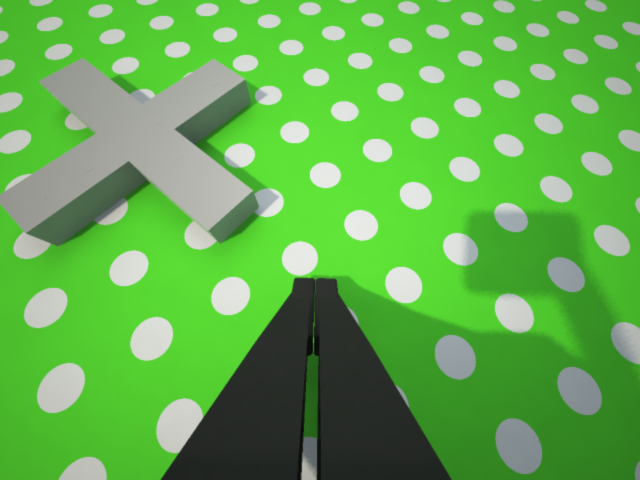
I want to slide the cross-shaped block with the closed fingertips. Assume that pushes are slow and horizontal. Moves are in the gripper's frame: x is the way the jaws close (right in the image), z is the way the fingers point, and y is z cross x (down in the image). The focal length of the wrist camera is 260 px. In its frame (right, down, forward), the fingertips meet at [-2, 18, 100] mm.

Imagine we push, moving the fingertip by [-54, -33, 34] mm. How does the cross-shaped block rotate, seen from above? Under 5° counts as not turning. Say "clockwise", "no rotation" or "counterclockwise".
no rotation

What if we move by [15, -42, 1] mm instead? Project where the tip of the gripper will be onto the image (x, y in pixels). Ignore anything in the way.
[364, 176]

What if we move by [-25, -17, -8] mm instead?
[240, 254]

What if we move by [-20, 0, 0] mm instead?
[263, 284]

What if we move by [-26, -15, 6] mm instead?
[248, 242]
